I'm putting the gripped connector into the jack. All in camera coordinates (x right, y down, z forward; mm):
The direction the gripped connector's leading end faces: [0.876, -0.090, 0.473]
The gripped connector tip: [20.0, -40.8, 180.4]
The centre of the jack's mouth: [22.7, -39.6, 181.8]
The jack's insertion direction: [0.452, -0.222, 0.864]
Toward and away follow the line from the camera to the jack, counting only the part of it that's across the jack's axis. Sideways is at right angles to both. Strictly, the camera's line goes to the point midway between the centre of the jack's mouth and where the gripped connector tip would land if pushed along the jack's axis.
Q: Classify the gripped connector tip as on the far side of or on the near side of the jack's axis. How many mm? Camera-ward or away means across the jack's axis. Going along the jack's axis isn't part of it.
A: Far side, 1.8 mm

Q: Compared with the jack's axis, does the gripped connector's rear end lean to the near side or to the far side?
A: Far side

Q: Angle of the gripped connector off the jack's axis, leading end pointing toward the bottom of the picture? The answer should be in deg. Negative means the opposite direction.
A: 5

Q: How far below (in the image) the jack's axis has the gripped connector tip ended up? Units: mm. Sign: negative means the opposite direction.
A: -1.7
